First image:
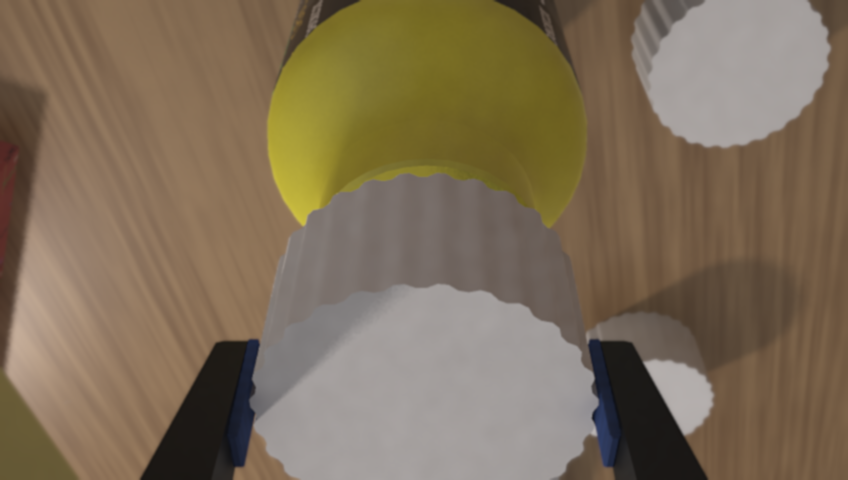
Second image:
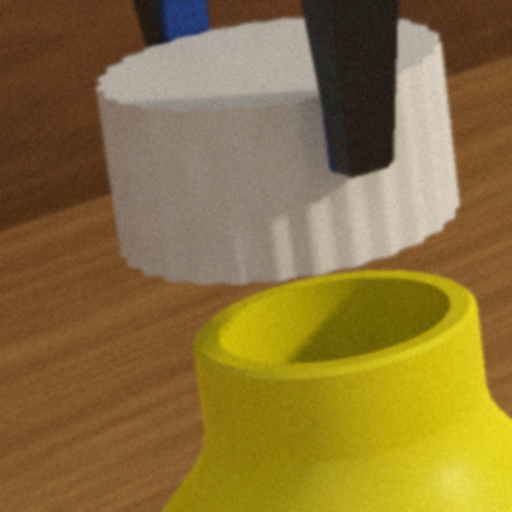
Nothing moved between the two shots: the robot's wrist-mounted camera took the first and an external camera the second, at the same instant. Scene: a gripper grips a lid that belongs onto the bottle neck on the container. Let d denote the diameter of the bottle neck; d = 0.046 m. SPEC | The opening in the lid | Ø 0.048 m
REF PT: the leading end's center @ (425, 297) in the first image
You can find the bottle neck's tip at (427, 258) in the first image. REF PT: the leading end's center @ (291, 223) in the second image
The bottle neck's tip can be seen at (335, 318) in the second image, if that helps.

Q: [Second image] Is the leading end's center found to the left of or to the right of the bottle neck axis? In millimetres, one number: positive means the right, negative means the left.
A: -4.9
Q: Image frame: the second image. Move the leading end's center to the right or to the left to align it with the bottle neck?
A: Right
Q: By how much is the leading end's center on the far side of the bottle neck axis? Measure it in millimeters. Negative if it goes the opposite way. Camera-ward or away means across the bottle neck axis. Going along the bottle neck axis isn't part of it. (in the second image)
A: -2.7
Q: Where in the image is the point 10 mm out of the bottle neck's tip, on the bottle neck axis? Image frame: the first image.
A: (427, 291)
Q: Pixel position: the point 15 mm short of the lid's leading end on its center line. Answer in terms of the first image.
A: (424, 357)
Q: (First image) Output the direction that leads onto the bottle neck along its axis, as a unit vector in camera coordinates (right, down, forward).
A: [0.00, -0.61, 0.79]
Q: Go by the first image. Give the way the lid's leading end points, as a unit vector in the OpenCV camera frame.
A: [0.01, -0.61, 0.79]
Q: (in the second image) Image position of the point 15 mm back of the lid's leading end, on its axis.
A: (280, 135)
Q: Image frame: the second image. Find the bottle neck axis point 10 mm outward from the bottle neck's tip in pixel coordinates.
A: (328, 261)
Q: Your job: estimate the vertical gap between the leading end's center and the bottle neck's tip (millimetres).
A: 18.2
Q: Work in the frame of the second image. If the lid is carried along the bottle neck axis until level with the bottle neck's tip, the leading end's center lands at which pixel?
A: (305, 328)
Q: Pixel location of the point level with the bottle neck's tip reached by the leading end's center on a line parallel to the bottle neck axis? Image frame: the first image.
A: (425, 236)
